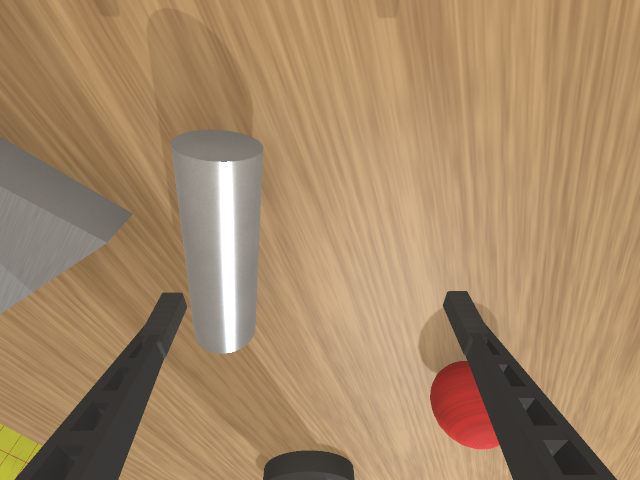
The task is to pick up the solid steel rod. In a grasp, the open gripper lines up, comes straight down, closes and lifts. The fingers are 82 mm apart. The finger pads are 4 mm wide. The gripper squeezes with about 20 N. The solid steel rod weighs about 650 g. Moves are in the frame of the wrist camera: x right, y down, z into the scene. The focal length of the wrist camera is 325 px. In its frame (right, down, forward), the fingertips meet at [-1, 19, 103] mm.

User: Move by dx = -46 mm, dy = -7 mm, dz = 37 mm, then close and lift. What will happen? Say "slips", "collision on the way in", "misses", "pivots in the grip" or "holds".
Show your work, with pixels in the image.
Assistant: Open fingertips: [114, 266] and [305, 265]
Their height above the table: 25 mm
Way in: clear.
The fingers overlap it by 7 mm from their tips.
They meet a corner or a slope.
That's too steep for friction to hold.
Answer: slips
